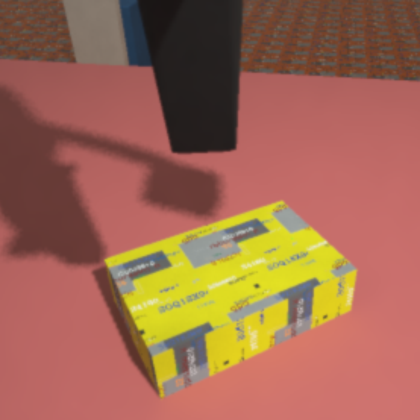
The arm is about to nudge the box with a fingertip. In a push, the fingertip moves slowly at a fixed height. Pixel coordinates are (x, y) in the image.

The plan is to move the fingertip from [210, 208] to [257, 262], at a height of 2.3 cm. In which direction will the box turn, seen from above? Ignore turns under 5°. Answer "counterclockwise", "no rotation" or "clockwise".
clockwise
